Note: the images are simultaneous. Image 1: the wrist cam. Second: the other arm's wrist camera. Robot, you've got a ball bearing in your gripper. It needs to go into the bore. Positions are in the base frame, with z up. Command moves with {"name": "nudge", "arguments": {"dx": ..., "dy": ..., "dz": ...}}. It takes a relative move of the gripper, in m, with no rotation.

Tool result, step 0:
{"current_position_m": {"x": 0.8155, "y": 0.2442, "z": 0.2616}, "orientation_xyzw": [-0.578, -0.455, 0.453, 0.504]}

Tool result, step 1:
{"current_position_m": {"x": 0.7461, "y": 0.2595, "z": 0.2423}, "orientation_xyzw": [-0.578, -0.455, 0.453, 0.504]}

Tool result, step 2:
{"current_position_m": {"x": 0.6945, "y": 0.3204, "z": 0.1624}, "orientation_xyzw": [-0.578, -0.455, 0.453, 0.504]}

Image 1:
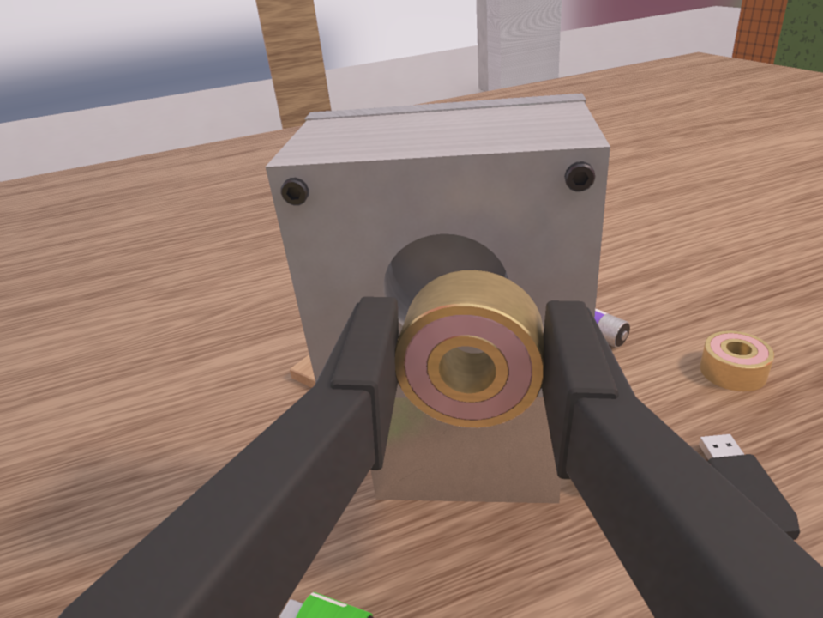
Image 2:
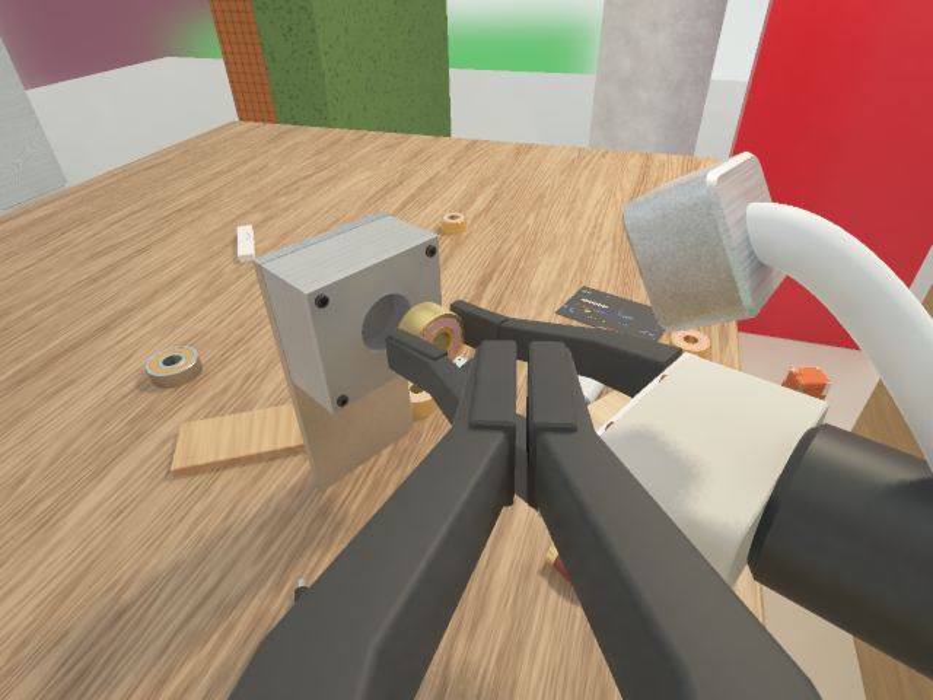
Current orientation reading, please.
[-0.578, -0.455, 0.453, 0.504]

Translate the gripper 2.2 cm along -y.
{"name": "nudge", "arguments": {"dx": 0.0000, "dy": -0.0220, "dz": 0.0000}}
